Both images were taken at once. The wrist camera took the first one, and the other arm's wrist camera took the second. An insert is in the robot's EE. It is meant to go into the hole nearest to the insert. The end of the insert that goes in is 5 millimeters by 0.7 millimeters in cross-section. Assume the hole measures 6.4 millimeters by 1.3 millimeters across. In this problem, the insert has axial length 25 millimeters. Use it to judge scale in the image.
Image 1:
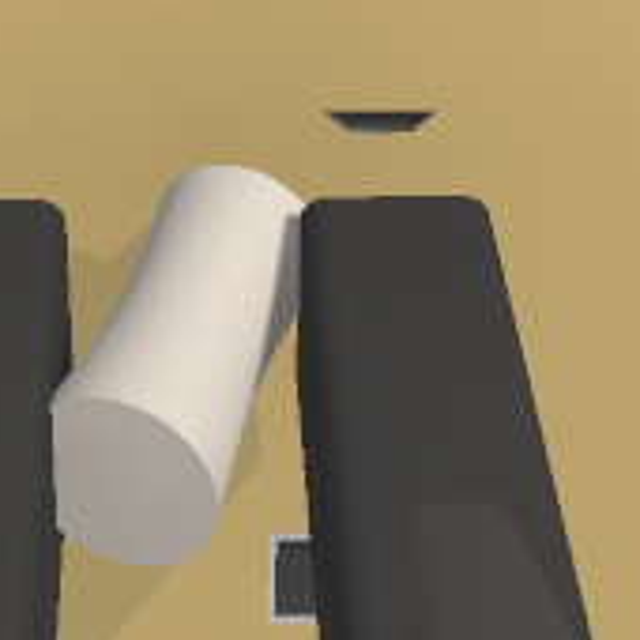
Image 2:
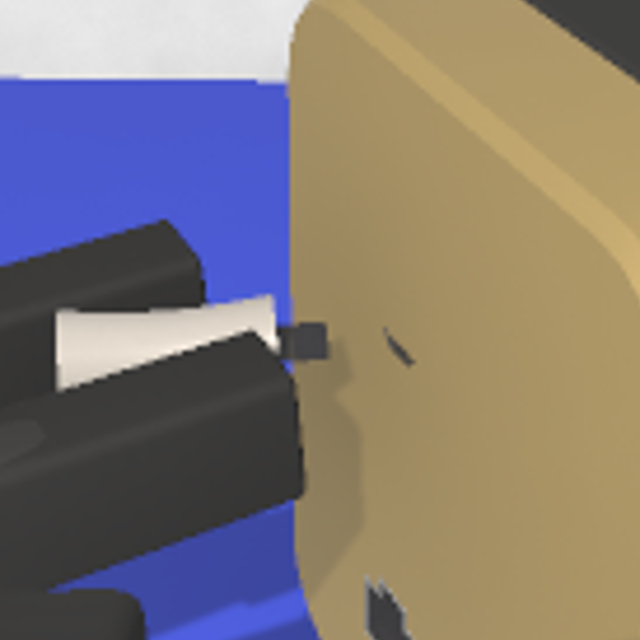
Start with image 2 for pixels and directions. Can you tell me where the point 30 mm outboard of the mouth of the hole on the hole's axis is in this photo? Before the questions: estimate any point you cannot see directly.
x=89, y=432
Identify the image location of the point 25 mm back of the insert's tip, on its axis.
x=63, y=364
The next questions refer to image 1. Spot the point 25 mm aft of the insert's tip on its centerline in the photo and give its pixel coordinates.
x=119, y=480
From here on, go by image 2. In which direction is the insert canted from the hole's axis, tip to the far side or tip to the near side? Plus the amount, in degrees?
near side, 16°
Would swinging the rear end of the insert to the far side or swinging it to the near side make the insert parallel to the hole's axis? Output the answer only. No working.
near side
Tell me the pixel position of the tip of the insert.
x=327, y=342
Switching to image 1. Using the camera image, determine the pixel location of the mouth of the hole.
x=379, y=122
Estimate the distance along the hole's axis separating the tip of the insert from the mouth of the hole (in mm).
4 mm
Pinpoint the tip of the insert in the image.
x=263, y=190
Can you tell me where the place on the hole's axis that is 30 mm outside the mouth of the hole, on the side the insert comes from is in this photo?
x=449, y=466
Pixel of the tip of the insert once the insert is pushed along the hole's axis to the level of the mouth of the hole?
x=260, y=154
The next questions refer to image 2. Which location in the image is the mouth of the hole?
x=398, y=350
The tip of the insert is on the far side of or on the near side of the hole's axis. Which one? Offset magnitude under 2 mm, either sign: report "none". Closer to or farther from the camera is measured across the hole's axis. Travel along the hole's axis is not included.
far side
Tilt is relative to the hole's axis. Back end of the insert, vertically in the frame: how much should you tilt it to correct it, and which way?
10°, down
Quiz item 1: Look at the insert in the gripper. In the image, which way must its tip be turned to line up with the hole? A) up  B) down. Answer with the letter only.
A
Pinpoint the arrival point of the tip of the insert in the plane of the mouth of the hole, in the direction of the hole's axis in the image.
x=365, y=332
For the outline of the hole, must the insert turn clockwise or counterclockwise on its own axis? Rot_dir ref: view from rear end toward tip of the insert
counterclockwise
